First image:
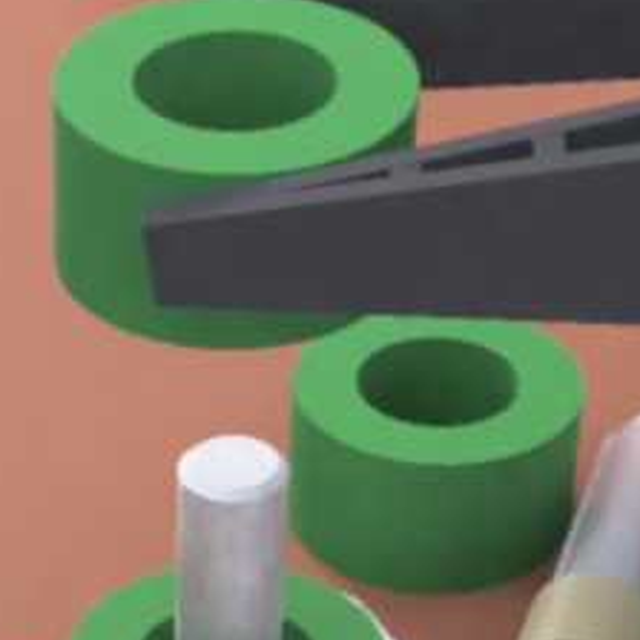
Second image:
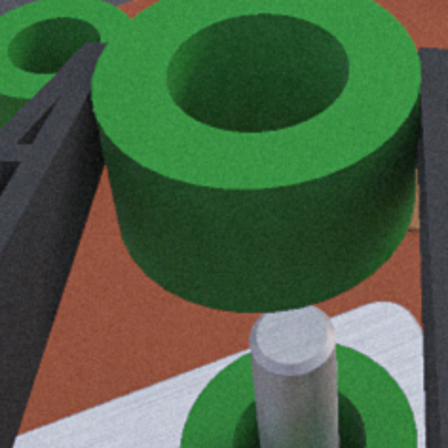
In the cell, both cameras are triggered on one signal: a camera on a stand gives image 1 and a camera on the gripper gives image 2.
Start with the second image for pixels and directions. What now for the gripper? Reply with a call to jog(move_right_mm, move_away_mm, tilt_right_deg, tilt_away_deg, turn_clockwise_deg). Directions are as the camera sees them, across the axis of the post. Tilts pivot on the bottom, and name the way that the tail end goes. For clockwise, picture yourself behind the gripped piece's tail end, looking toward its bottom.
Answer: jog(1.9, -1.4, 0, 0, 0)
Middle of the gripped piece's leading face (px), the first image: (230, 255)
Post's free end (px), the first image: (233, 461)
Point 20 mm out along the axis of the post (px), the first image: (237, 312)
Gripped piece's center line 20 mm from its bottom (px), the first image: (234, 91)
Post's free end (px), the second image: (292, 333)
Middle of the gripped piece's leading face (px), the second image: (268, 192)
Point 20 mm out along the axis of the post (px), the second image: (286, 242)
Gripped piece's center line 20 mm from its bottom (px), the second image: (259, 77)
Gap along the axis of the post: 28.6 mm
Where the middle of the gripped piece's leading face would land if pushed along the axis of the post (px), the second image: (278, 326)
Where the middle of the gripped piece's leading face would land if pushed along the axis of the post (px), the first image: (223, 471)
